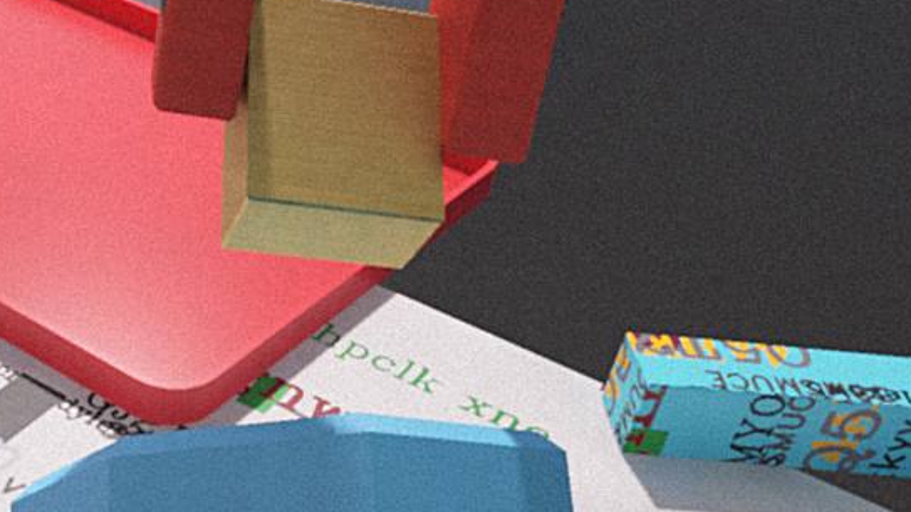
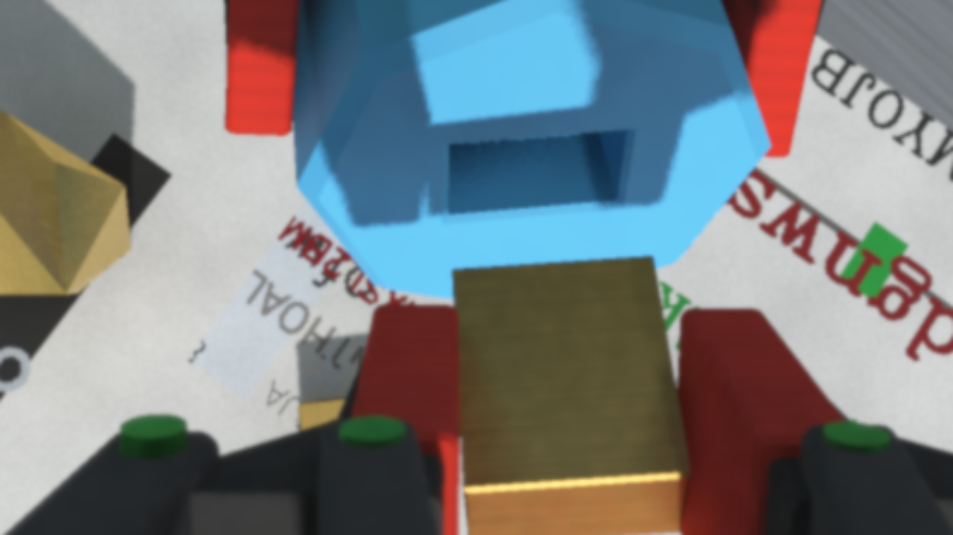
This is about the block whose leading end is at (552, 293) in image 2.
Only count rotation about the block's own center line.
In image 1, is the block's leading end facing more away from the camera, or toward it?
toward

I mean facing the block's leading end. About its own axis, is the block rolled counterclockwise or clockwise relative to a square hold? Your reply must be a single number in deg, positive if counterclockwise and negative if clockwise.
-4

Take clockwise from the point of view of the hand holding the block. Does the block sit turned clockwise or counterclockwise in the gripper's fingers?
counterclockwise

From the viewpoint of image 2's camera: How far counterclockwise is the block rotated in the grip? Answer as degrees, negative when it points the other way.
4

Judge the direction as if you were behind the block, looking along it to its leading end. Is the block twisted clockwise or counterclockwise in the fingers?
counterclockwise
